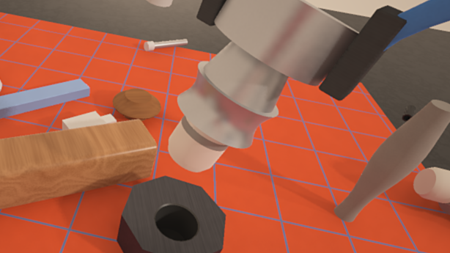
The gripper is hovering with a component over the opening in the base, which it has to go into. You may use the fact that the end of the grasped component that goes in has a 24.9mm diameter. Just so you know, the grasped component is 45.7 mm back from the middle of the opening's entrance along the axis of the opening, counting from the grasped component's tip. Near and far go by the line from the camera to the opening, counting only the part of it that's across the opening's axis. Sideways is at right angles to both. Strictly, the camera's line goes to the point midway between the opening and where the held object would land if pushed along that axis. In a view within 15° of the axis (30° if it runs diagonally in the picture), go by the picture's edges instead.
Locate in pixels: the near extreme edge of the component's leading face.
(183, 167)

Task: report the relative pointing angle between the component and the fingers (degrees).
12.9°

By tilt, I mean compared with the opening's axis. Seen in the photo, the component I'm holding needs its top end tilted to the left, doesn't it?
Yes

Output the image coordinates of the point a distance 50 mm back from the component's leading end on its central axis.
(249, 71)

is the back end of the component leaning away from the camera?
yes

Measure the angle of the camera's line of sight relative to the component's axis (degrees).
60.4°

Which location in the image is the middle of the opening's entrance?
(176, 221)

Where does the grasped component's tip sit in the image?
(186, 156)
